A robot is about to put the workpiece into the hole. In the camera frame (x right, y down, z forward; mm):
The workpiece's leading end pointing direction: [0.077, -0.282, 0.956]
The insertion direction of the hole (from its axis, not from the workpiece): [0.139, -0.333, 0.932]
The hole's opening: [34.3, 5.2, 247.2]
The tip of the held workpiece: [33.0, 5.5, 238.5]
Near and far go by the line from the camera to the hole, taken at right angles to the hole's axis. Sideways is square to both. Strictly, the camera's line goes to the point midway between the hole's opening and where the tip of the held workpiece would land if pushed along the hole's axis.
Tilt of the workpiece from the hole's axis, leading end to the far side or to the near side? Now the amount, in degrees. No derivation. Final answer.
Far side, 3°
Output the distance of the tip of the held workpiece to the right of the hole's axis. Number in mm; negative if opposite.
-0.2
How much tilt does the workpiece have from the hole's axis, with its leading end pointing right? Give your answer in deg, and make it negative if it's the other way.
-4
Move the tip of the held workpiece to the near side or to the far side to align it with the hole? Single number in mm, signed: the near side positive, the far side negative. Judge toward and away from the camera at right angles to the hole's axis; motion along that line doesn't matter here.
-2.7
